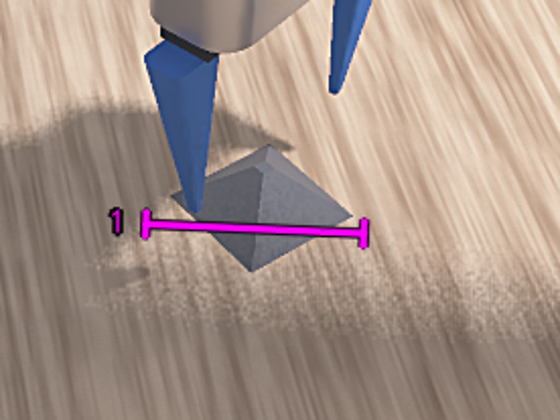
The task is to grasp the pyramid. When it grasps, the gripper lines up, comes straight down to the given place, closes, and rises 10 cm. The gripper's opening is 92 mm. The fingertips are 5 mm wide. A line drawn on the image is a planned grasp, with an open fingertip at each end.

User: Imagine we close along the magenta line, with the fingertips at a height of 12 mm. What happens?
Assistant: The fingers miss it, and close on air.
